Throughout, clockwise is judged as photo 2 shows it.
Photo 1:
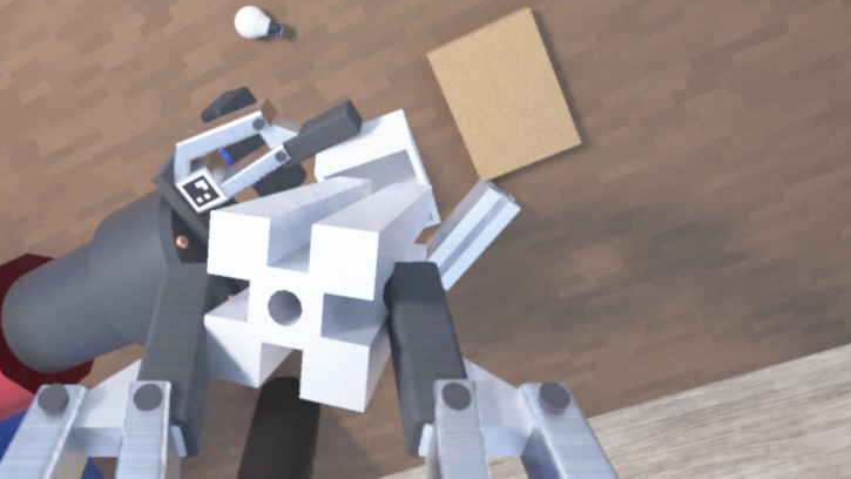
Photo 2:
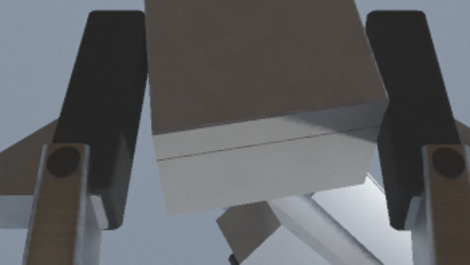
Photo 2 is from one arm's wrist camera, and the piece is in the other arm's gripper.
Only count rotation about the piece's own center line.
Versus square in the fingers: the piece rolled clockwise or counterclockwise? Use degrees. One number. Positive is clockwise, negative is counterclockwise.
-5
